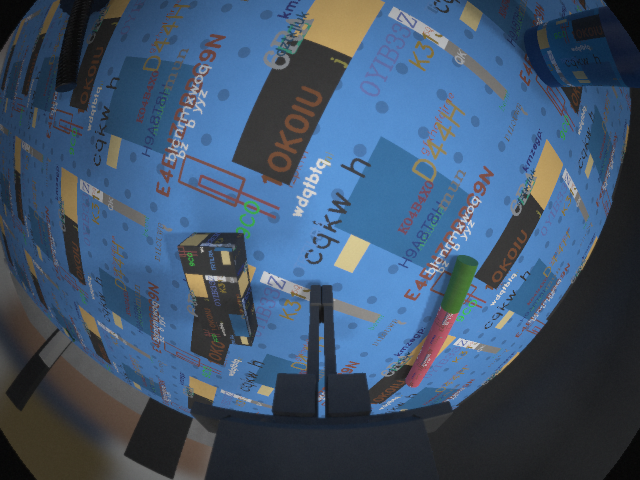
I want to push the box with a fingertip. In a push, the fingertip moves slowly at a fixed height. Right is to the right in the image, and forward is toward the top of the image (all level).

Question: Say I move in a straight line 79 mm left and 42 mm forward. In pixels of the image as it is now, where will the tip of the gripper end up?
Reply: [193, 234]

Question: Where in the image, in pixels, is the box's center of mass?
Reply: [221, 292]

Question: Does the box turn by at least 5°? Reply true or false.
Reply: true
